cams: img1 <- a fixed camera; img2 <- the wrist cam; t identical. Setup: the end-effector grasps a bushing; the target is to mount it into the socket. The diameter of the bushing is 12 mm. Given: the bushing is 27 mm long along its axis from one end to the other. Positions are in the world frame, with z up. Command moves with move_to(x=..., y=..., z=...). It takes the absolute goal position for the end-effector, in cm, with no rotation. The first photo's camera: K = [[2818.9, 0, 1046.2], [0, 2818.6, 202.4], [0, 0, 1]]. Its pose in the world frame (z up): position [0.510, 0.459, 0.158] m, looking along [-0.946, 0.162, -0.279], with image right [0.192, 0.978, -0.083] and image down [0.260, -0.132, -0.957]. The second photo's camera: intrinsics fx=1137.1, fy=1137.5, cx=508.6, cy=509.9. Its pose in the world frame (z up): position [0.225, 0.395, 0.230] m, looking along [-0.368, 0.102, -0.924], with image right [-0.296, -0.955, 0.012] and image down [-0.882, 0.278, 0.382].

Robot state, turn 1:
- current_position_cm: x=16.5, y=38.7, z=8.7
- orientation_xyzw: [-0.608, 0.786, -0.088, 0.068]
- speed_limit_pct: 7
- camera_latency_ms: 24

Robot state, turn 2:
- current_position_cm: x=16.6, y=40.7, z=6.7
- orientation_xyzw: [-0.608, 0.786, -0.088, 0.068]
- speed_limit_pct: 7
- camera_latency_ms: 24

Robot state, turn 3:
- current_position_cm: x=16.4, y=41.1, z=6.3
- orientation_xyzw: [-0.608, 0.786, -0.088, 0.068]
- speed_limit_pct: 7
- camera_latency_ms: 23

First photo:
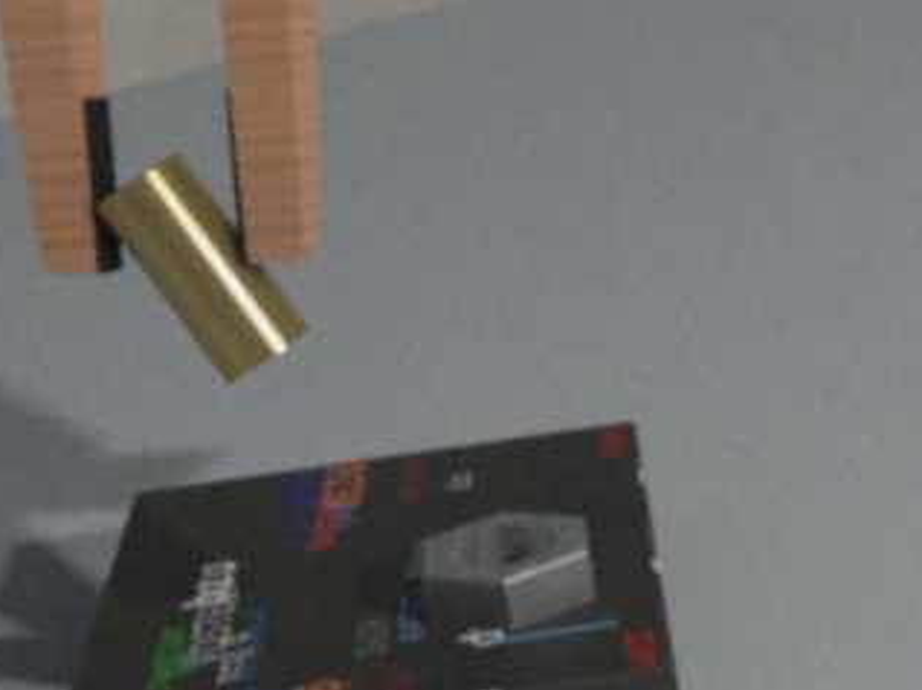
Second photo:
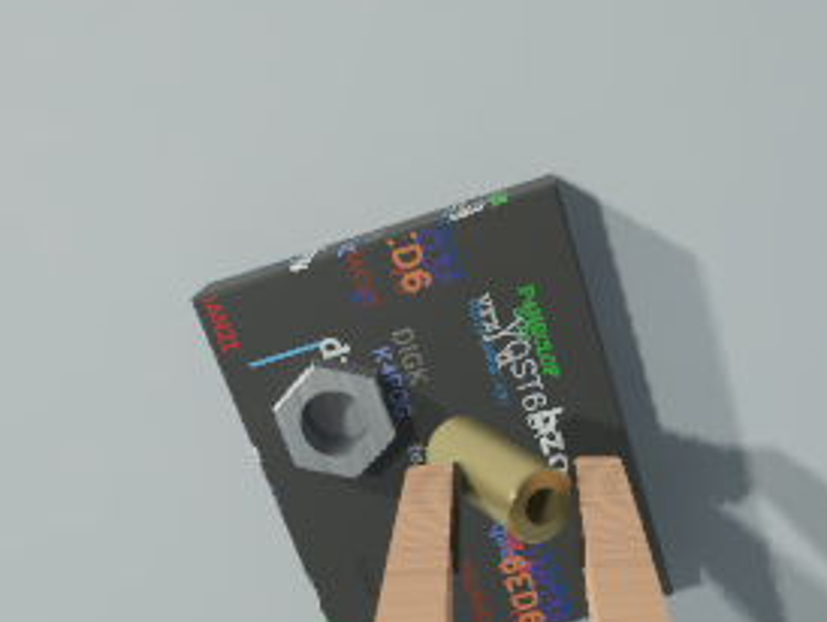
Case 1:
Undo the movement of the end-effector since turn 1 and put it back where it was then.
move_to(x=16.5, y=38.7, z=8.7)

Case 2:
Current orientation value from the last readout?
[-0.608, 0.786, -0.088, 0.068]

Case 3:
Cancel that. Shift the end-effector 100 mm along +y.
move_to(x=16.4, y=51.1, z=6.3)

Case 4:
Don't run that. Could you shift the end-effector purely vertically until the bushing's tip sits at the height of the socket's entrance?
move_to(x=16.4, y=41.1, z=3.5)
